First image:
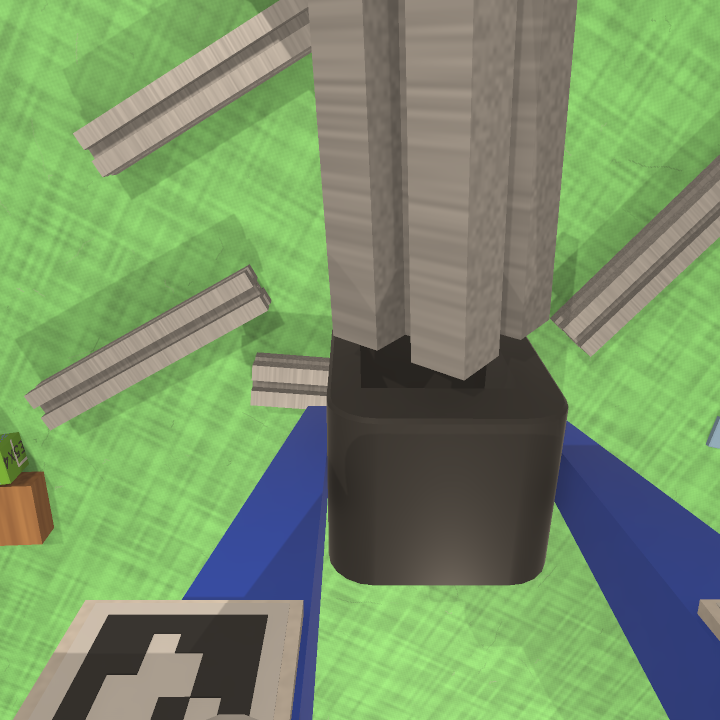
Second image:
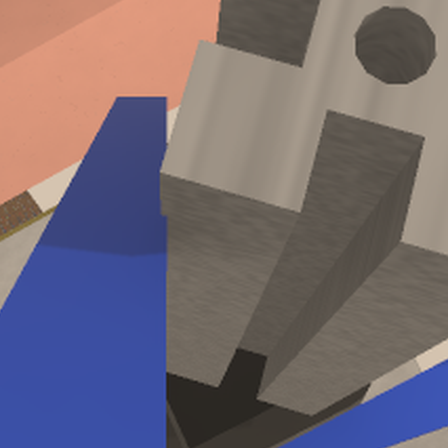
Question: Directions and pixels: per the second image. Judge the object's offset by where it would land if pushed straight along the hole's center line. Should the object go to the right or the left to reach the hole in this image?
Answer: The left

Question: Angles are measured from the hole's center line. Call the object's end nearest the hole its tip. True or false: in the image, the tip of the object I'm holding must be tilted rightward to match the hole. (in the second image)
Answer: True

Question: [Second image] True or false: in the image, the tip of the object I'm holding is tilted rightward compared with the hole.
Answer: False

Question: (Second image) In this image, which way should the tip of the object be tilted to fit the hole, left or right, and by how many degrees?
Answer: Right, 5 degrees

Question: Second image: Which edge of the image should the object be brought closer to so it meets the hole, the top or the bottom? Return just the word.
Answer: bottom

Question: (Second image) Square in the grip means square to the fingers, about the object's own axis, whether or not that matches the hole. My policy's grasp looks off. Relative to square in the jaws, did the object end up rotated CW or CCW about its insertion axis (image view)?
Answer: CW
